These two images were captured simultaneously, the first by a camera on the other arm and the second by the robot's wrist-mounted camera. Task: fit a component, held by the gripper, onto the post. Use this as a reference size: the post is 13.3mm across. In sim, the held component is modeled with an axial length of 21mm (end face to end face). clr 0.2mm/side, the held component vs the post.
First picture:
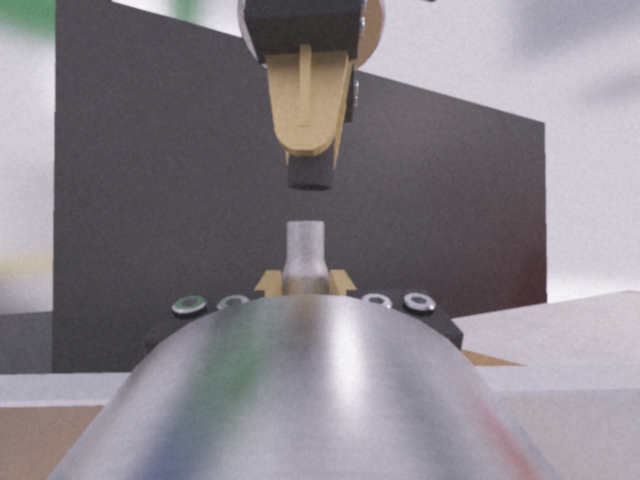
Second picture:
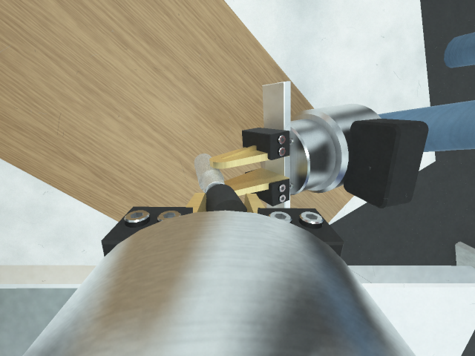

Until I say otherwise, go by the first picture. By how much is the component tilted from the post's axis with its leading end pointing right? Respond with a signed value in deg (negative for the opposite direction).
-3
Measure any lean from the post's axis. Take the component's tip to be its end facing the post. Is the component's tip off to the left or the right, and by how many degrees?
The left, 3°
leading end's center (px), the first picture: (310, 187)
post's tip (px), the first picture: (305, 222)
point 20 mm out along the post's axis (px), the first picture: (305, 166)
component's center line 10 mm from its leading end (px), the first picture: (311, 159)
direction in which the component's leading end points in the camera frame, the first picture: [-0.04, 1.00, 0.00]
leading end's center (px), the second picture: (220, 199)
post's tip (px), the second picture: (216, 192)
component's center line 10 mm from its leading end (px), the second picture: (224, 207)
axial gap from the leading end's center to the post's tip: 12.3 mm
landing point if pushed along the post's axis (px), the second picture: (216, 190)
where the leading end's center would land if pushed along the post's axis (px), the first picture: (310, 222)
